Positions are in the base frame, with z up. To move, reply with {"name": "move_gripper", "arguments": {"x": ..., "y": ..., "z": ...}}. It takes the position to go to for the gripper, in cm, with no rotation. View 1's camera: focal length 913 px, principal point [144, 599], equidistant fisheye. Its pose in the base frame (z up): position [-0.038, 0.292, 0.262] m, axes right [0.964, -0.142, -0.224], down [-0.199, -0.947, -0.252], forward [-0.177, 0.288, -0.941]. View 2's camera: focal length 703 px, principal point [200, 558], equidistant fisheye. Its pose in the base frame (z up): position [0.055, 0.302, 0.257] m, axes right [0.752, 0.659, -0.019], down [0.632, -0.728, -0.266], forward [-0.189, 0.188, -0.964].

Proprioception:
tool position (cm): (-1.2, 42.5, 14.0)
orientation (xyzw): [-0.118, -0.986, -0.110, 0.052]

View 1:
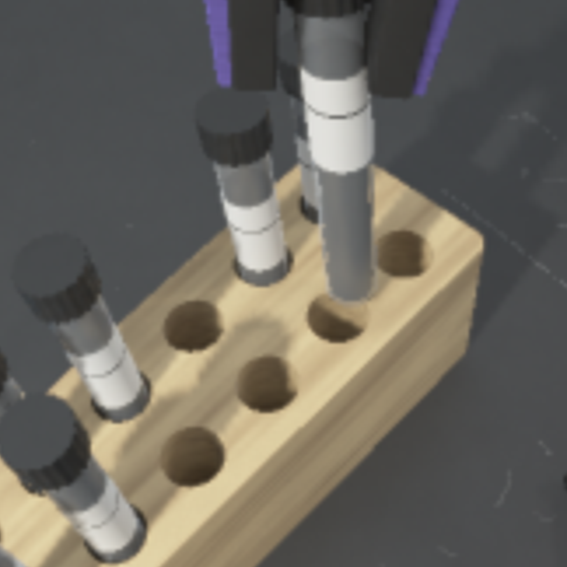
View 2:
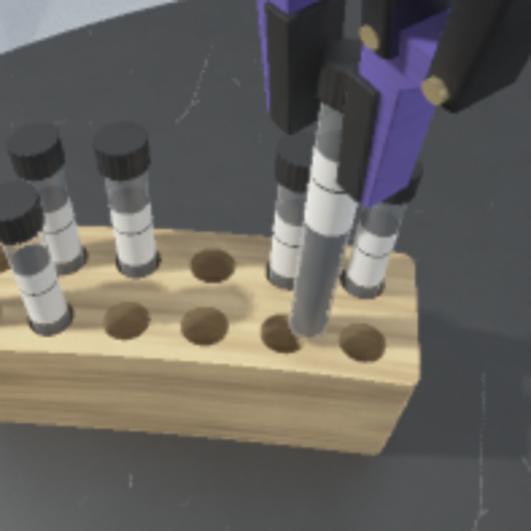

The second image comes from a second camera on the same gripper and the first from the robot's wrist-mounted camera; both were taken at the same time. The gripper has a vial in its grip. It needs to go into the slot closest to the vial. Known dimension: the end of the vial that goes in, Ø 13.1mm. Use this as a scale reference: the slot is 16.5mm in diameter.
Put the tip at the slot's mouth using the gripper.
{"name": "move_gripper", "arguments": {"x": -1.7, "y": 41.9, "z": 13.7}}
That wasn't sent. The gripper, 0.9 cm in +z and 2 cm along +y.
{"name": "move_gripper", "arguments": {"x": -1.2, "y": 44.5, "z": 14.9}}
